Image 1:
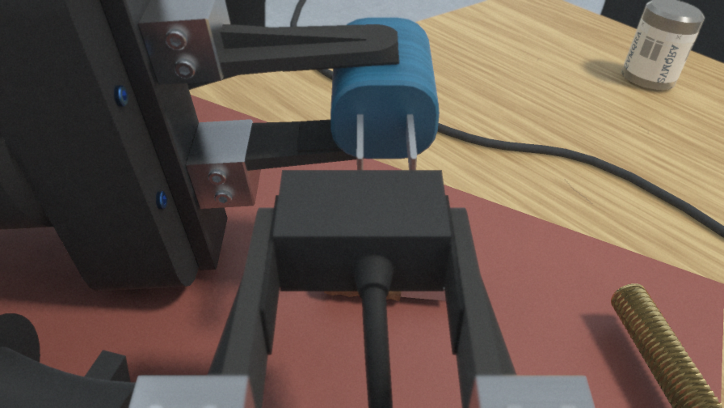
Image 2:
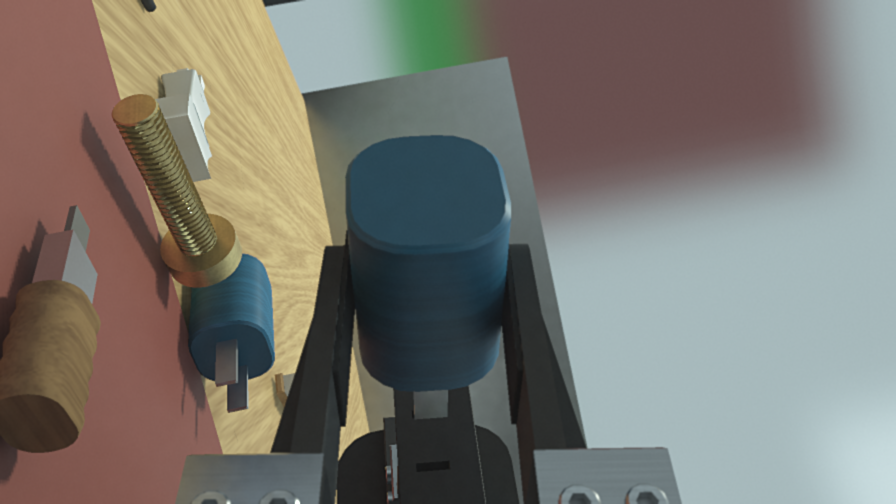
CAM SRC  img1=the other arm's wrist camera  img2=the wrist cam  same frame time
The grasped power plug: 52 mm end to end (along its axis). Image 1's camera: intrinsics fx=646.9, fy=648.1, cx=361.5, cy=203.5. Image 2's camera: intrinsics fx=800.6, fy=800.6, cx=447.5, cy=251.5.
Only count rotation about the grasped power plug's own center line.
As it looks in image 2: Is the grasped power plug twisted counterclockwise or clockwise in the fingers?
Counterclockwise
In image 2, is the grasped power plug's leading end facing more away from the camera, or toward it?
Away
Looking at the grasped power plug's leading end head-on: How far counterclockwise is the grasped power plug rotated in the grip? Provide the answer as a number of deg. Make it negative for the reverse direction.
-4
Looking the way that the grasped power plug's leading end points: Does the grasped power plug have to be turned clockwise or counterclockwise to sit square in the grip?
Clockwise
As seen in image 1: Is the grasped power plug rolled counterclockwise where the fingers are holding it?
No
